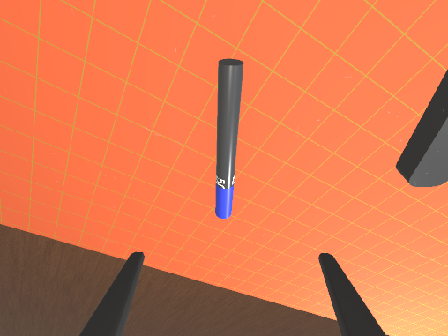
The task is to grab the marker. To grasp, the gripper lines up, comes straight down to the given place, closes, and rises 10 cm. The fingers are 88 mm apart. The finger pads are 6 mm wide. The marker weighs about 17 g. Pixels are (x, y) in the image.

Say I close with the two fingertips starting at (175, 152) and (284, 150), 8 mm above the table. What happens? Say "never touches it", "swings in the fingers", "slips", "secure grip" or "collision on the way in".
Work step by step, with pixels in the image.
Way in: clear.
The fingers overlap it by 8 mm from their tips.
Width at the pads: 15 mm
Once gripped, the pads press on it about 5° from head-on.
Weight: about 17 g
Center of mass: (226, 155), 3 mm horizontally from the middle of where it's gripped
The pads can hold that.
Answer: secure grip
